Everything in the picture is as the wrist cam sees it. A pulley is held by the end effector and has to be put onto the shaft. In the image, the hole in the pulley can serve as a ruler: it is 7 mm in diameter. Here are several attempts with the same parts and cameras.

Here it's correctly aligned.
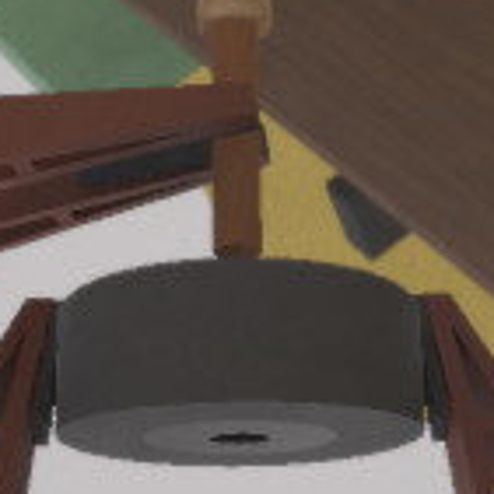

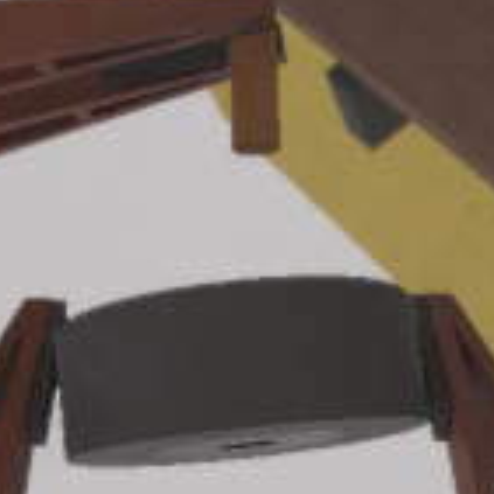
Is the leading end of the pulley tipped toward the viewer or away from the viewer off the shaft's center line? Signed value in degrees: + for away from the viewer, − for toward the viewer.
0
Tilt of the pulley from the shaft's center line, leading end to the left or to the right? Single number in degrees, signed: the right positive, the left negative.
-5
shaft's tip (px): (255, 149)
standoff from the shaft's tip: 20.6 mm

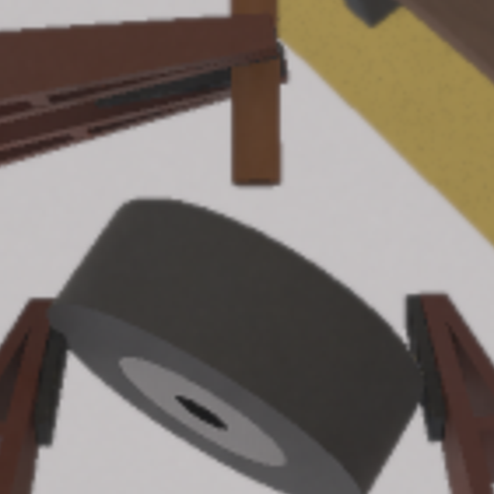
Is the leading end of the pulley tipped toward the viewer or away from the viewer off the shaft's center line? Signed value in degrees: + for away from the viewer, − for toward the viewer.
16
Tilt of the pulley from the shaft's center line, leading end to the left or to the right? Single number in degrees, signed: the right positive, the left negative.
31
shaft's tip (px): (256, 183)
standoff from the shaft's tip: 14.4 mm

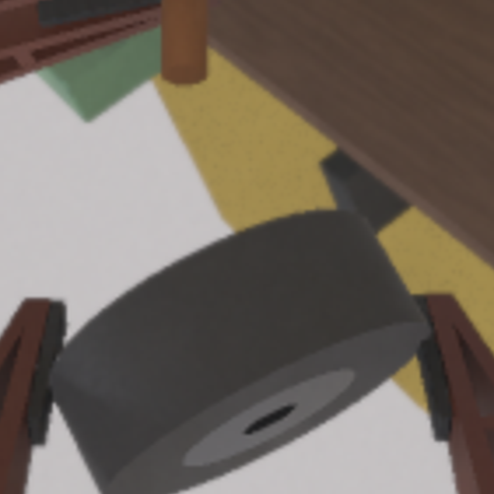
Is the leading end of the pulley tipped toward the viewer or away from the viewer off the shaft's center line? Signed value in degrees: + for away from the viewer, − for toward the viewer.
3
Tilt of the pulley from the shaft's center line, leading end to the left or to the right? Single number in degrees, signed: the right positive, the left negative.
-26
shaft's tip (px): (184, 75)
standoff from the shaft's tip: 30.2 mm

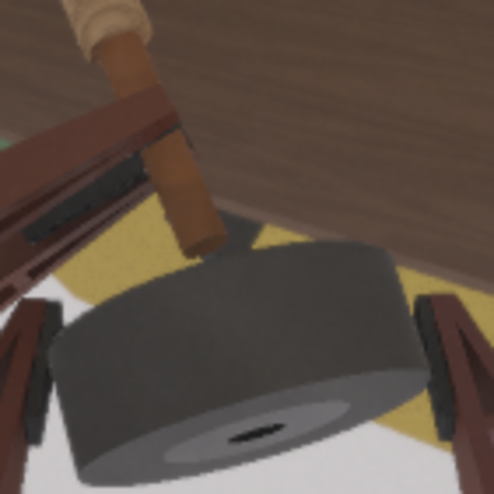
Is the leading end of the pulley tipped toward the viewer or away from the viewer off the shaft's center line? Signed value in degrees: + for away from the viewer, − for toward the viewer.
-1
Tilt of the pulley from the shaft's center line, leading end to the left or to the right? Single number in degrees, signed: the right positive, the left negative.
7
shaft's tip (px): (205, 246)
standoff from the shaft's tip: 8.1 mm

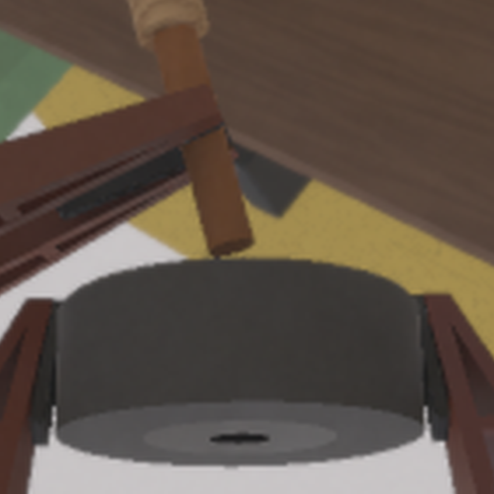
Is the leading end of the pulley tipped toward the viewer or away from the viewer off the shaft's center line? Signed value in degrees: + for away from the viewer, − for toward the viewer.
2
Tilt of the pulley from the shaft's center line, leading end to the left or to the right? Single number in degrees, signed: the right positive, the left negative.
14
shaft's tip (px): (231, 247)
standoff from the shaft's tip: 8.9 mm
